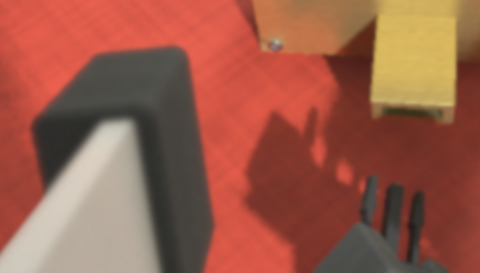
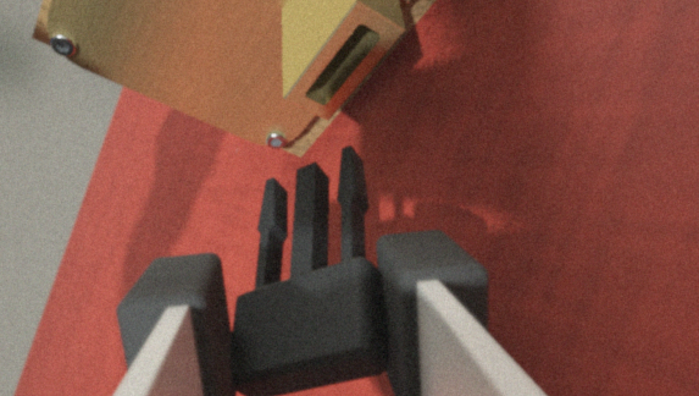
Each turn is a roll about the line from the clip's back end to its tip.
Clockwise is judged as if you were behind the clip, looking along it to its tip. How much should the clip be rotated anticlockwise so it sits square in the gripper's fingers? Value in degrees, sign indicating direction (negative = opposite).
-29

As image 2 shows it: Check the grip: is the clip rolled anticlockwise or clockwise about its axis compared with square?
Anticlockwise

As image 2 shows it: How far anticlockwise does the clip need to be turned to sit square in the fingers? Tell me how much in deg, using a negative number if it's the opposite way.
-29
